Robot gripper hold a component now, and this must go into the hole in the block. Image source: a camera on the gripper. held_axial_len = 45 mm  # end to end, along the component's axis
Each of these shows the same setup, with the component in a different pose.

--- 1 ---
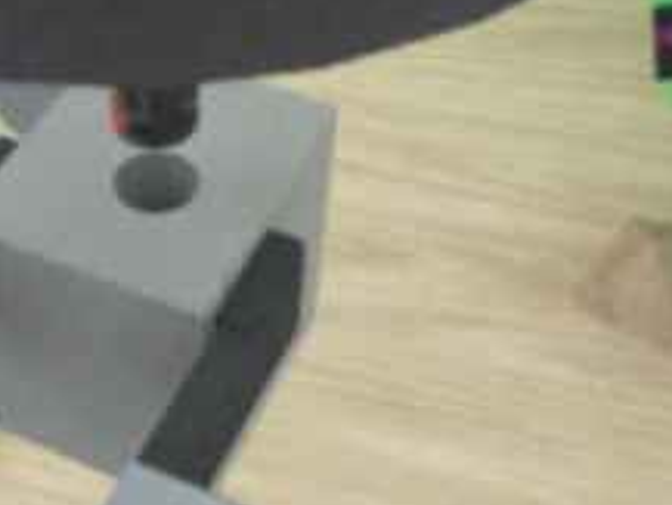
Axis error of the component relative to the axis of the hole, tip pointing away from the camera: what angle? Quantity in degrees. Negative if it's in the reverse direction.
0
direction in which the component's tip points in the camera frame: [0.01, 0.63, 0.78]

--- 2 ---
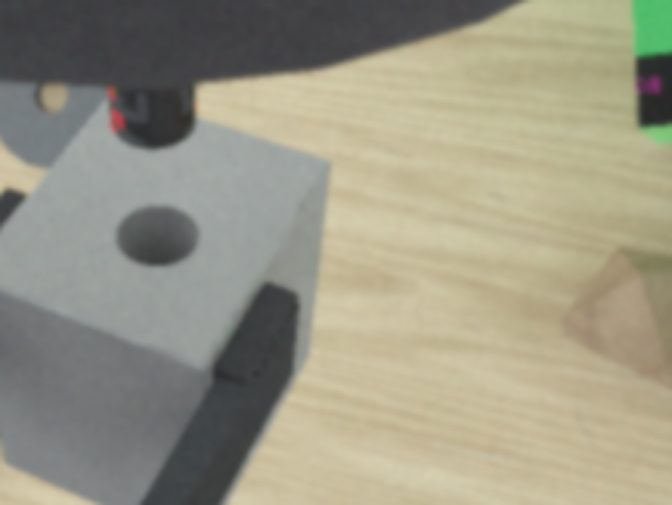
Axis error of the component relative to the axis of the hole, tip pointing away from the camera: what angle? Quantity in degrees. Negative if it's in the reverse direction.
0
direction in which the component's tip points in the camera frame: [0.00, 0.63, 0.78]

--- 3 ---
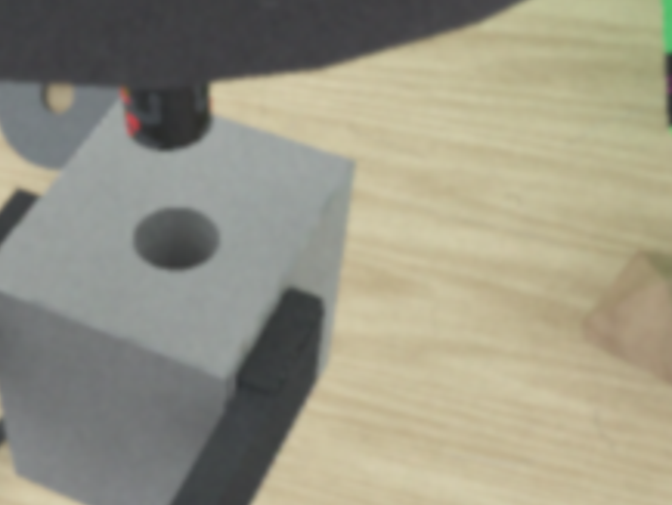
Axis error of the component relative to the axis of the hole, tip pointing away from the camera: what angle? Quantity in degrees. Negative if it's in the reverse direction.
-2
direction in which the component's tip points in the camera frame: [0.07, 0.65, 0.75]

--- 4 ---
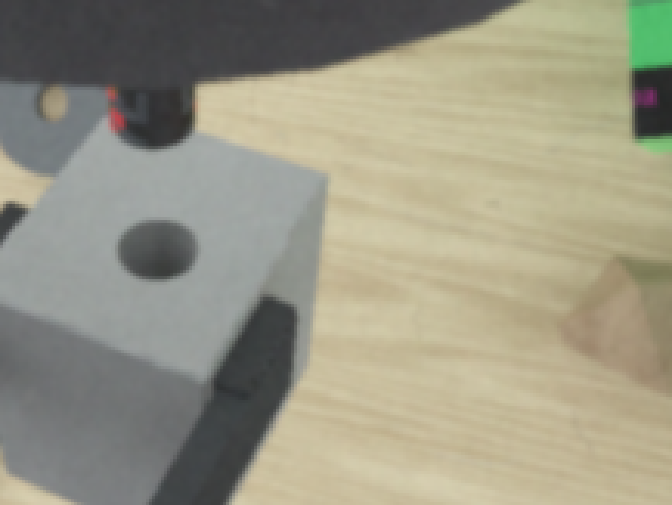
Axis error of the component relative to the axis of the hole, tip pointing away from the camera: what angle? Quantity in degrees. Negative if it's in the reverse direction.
0
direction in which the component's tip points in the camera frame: [0.00, 0.63, 0.78]

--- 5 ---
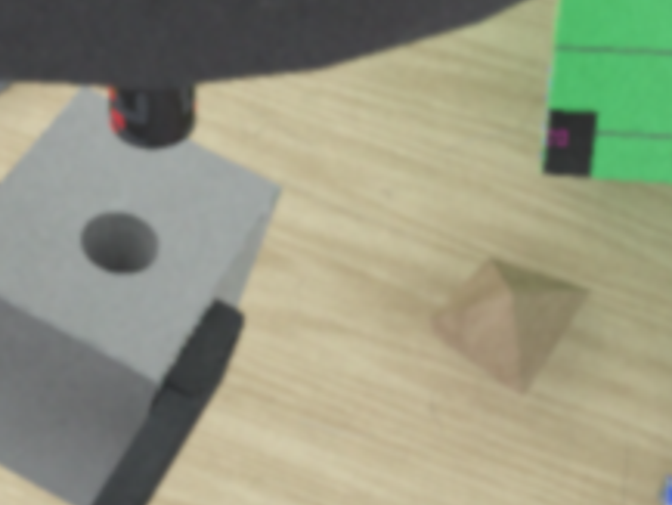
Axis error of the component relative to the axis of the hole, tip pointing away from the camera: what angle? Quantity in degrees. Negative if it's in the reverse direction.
-3
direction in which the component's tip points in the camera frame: [0.00, 0.63, 0.78]

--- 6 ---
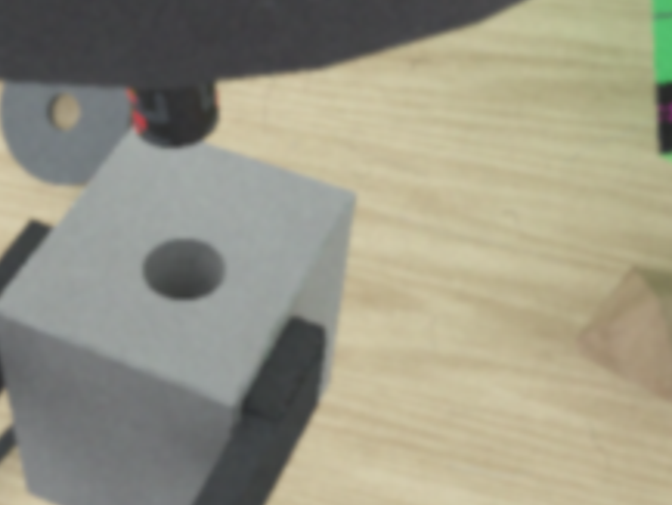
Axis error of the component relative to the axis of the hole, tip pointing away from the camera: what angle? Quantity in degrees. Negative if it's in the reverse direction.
0
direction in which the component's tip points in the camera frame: [0.11, 0.62, 0.77]

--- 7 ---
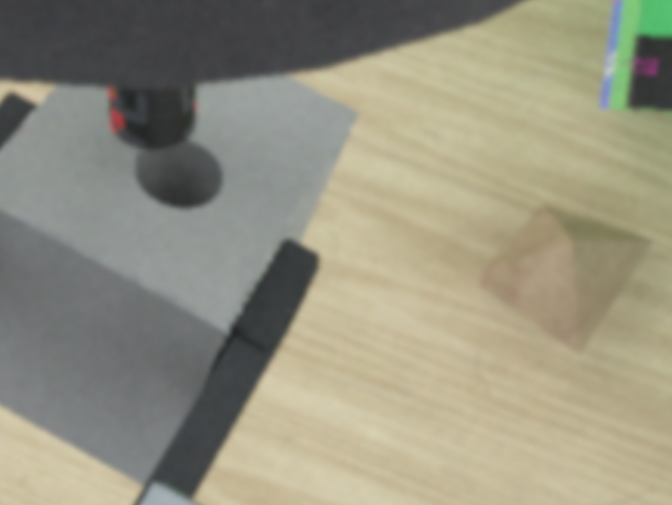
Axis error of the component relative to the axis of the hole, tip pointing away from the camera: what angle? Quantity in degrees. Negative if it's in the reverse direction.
-4
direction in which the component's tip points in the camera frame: [0.00, 0.63, 0.78]
